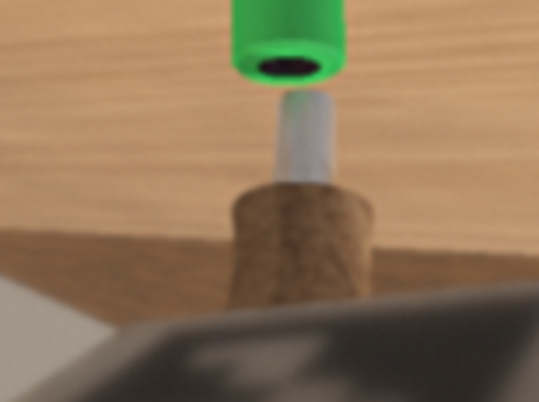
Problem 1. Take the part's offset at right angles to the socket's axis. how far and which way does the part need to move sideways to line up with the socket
1.2 mm left
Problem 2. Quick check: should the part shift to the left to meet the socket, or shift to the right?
It should shift to the left.
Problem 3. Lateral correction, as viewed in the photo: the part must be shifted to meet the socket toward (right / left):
Left
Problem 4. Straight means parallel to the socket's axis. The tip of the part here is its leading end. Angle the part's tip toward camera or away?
toward
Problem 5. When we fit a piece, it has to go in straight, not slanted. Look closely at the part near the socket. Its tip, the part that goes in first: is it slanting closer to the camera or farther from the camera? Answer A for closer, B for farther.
B
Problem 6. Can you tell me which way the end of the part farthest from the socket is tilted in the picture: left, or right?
Left
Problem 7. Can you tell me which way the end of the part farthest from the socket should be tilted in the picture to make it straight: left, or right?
Right
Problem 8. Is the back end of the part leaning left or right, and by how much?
Left, 3°
